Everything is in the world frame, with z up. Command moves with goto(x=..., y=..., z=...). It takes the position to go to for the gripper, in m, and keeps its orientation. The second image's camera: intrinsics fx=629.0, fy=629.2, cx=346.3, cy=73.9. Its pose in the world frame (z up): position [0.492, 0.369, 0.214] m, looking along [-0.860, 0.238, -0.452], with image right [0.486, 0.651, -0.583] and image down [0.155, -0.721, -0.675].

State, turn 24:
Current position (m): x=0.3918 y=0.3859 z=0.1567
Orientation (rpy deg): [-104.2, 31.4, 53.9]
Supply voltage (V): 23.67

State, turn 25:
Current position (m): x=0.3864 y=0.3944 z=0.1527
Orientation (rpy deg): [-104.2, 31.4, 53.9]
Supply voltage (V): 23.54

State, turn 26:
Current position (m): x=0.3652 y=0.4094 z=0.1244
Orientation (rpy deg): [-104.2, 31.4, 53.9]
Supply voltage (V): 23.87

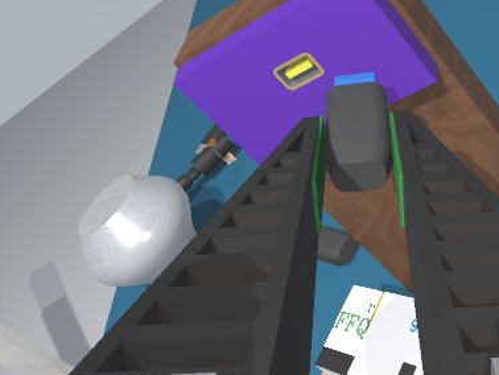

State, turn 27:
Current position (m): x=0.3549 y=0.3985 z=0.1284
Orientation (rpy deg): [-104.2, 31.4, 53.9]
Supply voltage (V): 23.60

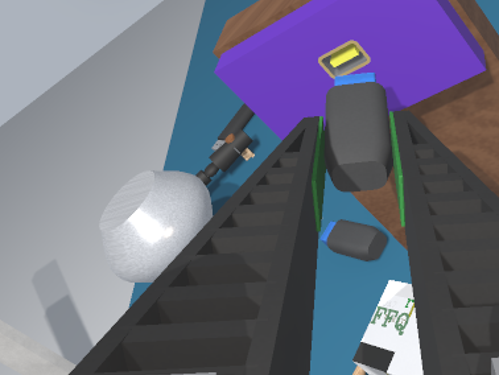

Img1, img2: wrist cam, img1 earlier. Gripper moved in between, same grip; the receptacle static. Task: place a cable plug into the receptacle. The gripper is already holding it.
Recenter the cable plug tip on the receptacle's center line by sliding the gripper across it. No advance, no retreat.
goto(x=0.3522, y=0.3957, z=0.1309)

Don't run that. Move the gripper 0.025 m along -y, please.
goto(x=0.3549, y=0.3735, z=0.1284)

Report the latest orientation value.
[-104.2, 31.4, 53.9]
